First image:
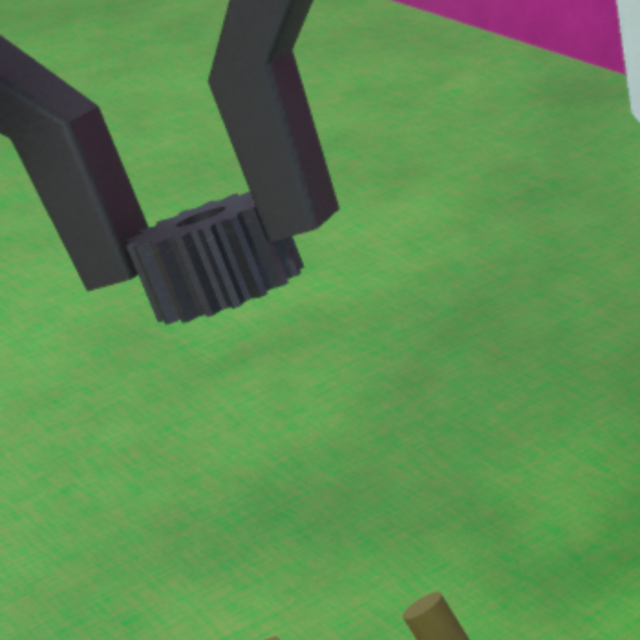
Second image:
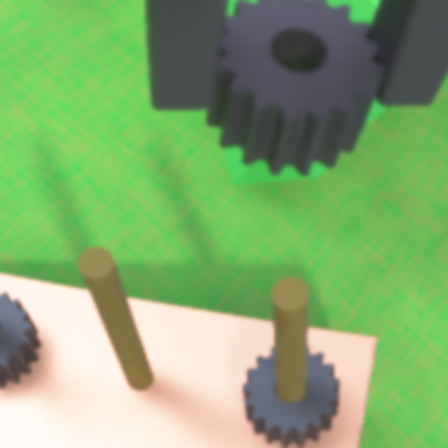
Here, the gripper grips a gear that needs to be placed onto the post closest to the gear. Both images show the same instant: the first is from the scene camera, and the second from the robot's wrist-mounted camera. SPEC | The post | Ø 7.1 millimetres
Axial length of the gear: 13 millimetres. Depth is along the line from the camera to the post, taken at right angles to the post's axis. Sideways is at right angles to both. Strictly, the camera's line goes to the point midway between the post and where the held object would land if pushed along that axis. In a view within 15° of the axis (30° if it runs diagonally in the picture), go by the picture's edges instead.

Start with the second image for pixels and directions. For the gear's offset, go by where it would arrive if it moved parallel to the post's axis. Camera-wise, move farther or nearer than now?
Nearer
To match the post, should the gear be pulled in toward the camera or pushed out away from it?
Pulled in
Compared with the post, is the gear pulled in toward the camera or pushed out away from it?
Pushed out
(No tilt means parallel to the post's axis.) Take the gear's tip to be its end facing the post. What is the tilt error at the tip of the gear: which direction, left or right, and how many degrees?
Left, 10°
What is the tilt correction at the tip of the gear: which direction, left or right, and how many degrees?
Right, 10°
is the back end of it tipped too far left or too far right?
right
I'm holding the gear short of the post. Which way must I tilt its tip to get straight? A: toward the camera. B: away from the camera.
B
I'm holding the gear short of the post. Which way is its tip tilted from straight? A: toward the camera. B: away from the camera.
A
